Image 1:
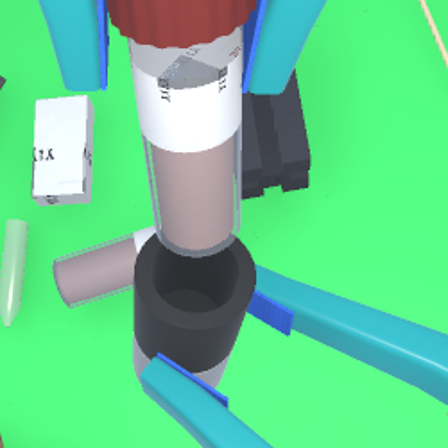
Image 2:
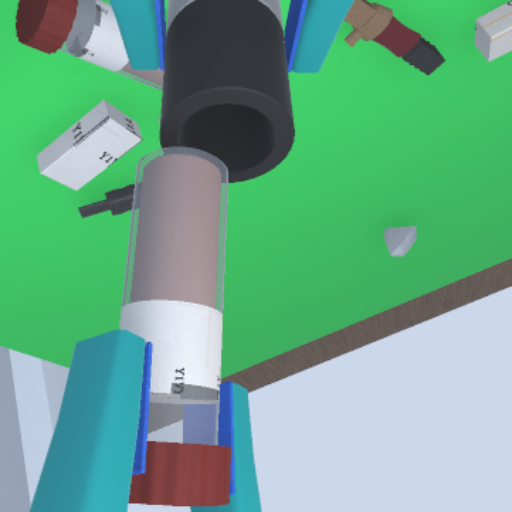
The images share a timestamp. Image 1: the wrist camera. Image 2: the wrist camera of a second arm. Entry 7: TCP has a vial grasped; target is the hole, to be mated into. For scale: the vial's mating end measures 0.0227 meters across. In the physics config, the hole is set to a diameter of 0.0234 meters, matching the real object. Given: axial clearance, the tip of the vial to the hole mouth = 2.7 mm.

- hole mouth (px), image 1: (195, 272)
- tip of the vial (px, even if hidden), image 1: (197, 225)
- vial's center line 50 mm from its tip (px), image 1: (186, 66)
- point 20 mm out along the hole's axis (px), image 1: (202, 232)
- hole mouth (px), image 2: (226, 141)
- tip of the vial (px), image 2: (182, 168)
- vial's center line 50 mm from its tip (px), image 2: (167, 372)
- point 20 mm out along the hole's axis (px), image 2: (228, 208)
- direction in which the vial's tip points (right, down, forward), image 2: [0.06, -0.94, 0.35]
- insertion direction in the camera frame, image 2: [0.01, -0.85, 0.53]
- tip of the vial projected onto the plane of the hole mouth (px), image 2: (183, 160)
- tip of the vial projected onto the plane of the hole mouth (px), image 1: (196, 231)
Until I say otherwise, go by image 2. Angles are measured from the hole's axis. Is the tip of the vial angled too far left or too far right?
Too far right
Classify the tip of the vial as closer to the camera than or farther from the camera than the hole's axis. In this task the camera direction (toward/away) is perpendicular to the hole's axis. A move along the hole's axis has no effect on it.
farther
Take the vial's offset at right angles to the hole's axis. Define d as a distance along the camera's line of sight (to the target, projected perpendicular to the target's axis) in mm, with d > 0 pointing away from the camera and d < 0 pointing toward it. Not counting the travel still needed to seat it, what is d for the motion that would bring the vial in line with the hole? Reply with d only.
-7
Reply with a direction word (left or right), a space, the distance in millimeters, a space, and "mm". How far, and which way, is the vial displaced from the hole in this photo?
left 11 mm
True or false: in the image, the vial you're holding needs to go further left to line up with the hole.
False
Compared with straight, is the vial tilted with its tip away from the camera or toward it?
It's tilted with its tip toward the camera.
